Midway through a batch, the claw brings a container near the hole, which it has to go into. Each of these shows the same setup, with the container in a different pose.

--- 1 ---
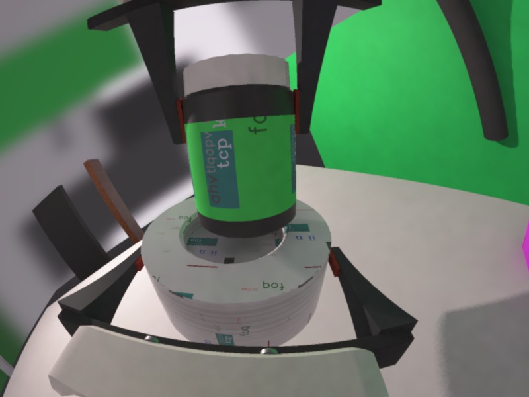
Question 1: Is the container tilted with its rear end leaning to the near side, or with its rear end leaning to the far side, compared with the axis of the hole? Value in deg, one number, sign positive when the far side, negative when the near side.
+5

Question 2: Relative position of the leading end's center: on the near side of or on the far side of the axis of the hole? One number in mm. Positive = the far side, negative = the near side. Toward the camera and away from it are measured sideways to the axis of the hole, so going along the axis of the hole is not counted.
+2
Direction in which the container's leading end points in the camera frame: [0.06, 0.93, 0.37]
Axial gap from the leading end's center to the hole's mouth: 6 mm

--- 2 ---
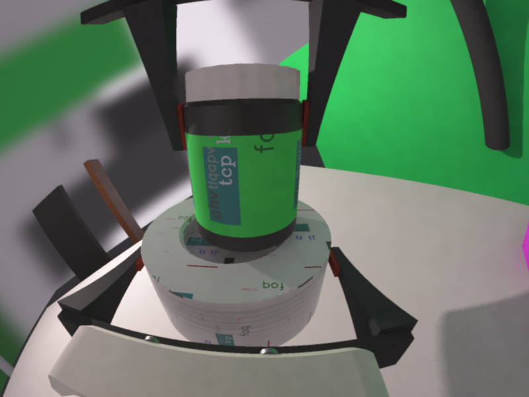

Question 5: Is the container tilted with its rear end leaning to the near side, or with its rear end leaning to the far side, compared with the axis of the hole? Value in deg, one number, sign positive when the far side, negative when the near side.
0

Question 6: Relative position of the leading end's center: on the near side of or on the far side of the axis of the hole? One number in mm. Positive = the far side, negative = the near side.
-1
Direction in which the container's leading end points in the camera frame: [0.00, 0.90, 0.43]
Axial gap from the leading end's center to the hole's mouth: 2 mm

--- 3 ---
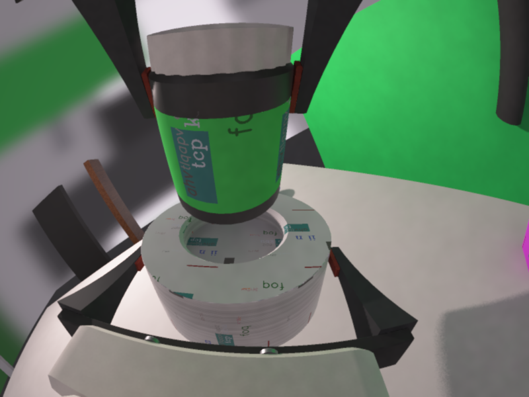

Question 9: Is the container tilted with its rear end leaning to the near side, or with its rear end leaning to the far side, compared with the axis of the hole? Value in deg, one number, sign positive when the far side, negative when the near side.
-21

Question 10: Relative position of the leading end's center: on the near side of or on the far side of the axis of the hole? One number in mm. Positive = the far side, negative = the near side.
+4
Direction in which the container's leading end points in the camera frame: [-0.05, 0.69, 0.72]
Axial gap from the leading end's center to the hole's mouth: 22 mm

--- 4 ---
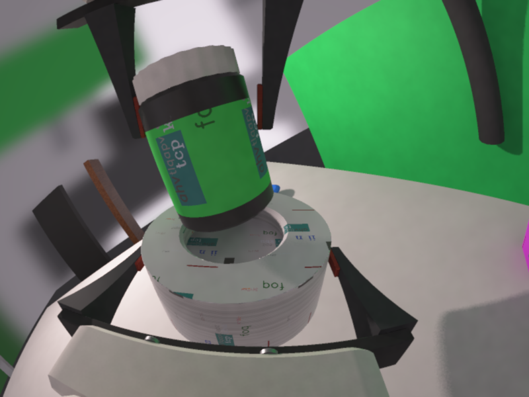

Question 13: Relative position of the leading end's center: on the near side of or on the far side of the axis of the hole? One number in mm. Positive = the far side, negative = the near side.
+5
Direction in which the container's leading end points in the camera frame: [0.24, 0.87, 0.43]
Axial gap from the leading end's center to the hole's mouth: 10 mm

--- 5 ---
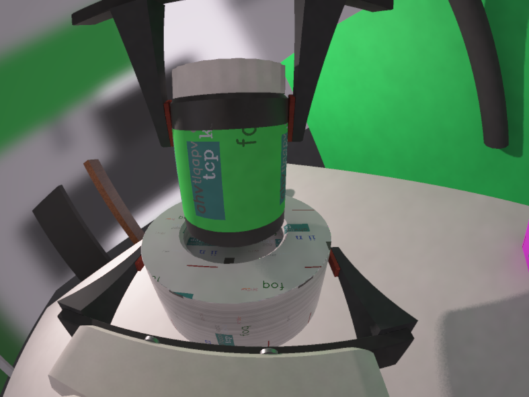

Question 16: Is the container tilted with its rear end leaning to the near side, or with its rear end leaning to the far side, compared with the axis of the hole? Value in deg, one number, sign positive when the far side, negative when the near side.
0

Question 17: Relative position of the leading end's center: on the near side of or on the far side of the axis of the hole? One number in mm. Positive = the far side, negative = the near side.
0
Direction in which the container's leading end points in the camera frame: [0.00, 0.90, 0.43]
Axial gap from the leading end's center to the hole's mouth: 4 mm

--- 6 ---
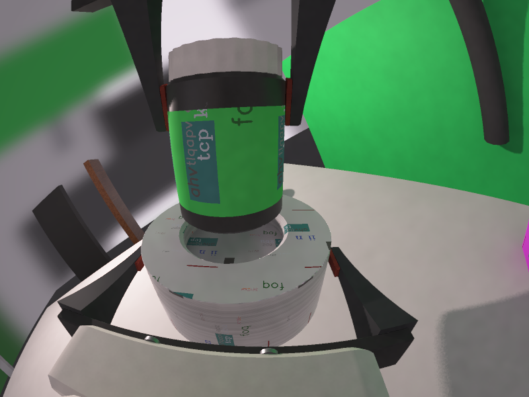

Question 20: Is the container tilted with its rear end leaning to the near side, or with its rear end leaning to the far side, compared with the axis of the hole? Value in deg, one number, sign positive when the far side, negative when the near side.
0

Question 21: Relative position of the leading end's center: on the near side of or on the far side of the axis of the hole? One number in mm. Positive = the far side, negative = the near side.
0
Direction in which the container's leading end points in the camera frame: [0.00, 0.90, 0.43]
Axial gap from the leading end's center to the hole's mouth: 12 mm

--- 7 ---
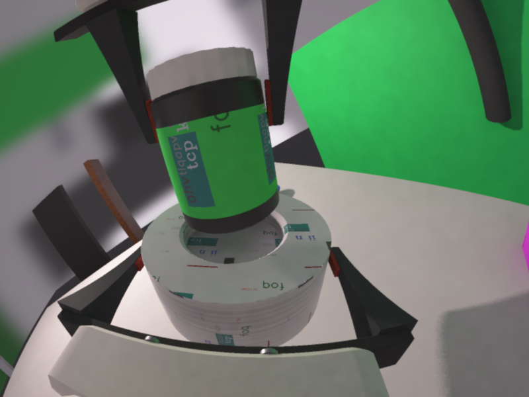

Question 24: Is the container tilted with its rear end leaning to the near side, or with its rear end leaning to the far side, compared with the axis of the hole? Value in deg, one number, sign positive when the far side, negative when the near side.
0

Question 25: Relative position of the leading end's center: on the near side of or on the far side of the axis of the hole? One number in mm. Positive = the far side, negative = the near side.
+5
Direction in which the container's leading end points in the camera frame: [0.16, 0.88, 0.45]
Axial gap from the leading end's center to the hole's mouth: 9 mm

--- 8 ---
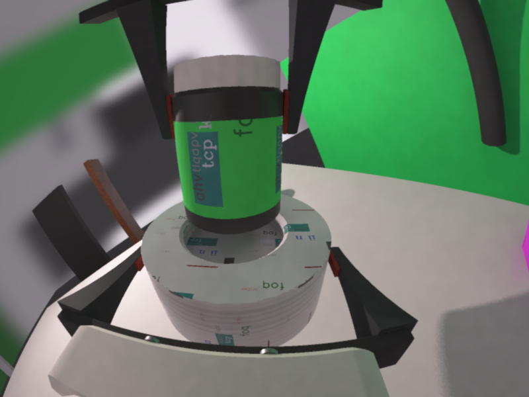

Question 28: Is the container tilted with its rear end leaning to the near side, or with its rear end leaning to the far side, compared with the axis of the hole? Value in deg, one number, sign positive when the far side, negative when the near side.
0

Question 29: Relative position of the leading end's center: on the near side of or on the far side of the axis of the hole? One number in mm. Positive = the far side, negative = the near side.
+7
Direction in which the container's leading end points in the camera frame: [0.00, 0.90, 0.43]
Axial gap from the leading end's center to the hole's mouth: 7 mm
